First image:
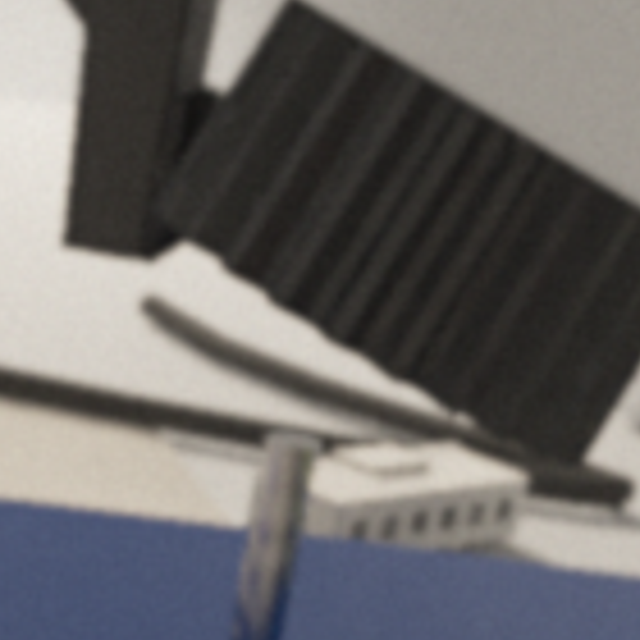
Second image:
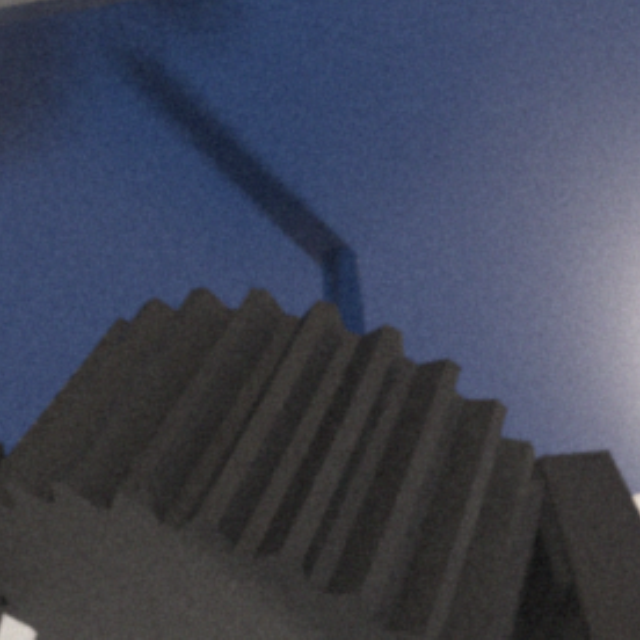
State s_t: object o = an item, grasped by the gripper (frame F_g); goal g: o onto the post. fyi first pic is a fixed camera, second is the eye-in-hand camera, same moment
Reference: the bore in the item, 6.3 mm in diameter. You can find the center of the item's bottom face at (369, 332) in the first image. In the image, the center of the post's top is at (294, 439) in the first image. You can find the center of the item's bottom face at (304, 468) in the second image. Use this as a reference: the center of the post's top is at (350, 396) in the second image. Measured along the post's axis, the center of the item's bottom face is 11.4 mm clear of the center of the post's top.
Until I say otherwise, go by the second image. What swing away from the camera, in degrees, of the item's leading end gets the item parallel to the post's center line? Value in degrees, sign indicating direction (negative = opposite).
4.4
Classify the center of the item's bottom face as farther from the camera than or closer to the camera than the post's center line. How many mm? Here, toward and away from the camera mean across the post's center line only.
1 mm closer
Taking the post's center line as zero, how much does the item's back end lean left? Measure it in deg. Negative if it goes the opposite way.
21.0
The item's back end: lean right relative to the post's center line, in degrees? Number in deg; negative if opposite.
-21.0
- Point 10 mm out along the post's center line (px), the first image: (314, 336)
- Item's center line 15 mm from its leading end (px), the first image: (452, 197)
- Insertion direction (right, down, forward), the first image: [-0.19, 0.98, -0.03]
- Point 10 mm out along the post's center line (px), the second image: (355, 460)
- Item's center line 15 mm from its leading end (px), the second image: (245, 584)
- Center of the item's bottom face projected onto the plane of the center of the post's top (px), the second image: (303, 394)
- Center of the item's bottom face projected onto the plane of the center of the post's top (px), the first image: (347, 450)
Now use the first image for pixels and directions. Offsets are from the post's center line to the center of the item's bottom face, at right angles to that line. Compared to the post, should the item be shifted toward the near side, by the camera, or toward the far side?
Toward the far side, 1 mm.
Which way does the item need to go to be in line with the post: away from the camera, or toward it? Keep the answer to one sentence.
It needs to go away from the camera.
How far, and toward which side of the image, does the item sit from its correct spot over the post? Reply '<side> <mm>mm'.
right 5mm
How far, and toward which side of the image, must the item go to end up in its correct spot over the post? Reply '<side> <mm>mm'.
left 5mm
